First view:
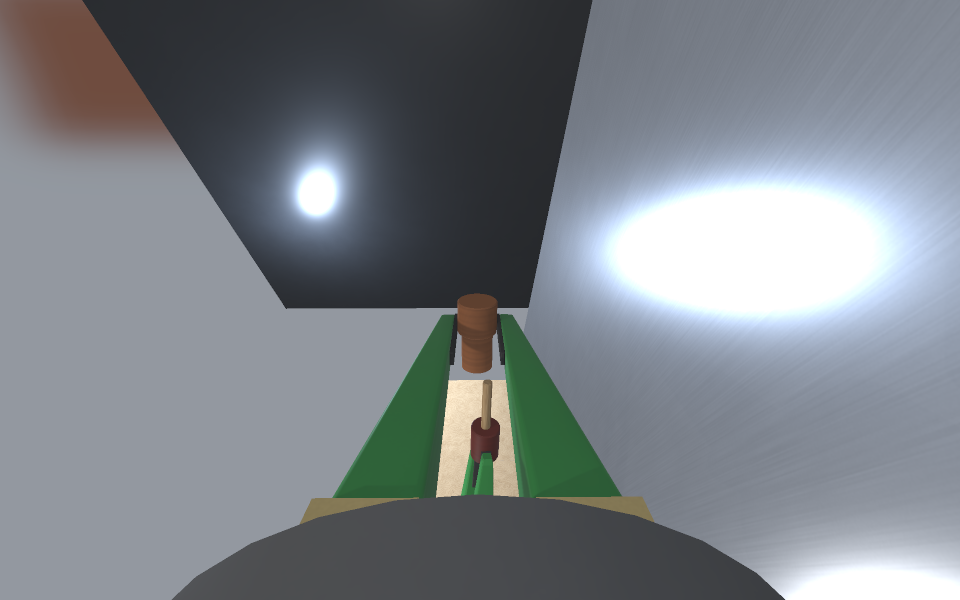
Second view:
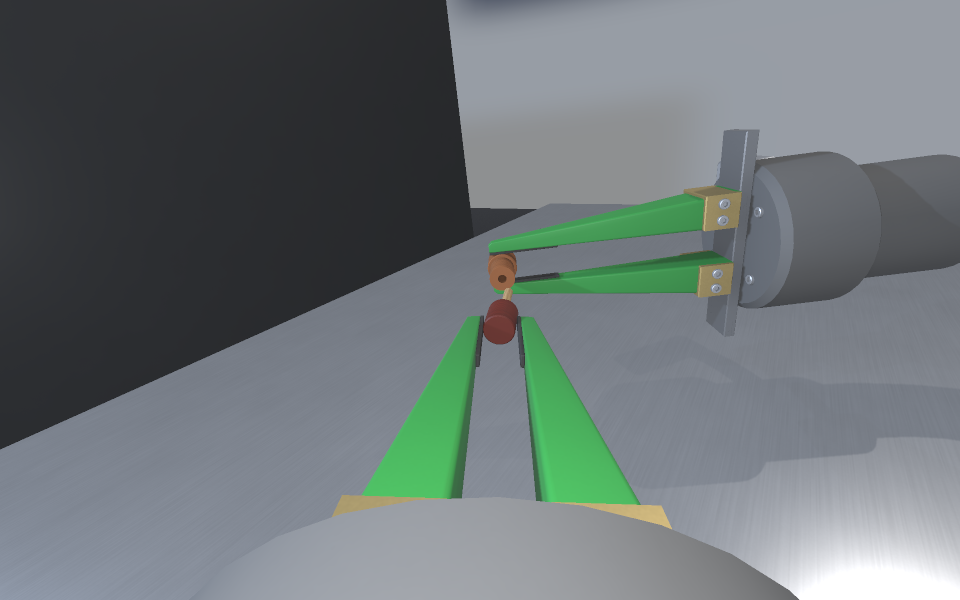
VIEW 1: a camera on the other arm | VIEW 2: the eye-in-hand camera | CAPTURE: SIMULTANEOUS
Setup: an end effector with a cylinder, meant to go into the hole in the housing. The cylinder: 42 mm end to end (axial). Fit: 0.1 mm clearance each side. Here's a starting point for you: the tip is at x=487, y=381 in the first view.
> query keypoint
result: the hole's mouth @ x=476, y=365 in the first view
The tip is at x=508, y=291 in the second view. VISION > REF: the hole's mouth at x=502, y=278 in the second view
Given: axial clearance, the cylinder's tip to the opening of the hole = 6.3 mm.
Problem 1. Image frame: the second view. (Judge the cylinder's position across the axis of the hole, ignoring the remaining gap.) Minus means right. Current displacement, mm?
-3 mm

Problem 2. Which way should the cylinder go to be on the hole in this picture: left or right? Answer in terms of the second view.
left

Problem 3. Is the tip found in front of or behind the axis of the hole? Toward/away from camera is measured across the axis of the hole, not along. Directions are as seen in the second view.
behind

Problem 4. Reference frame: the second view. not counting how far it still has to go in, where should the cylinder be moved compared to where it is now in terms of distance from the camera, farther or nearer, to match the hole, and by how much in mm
nearer, 4 mm

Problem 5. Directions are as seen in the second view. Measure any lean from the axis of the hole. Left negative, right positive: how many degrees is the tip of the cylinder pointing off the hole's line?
6.1°

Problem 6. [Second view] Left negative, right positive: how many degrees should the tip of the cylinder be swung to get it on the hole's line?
-6.1°
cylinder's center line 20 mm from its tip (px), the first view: x=486, y=417
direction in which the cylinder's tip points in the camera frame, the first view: [0.03, -0.88, -0.48]
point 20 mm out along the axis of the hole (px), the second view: x=502, y=294
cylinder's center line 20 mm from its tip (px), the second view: x=504, y=307
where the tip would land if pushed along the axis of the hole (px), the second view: x=508, y=286
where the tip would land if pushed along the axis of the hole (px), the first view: x=487, y=368
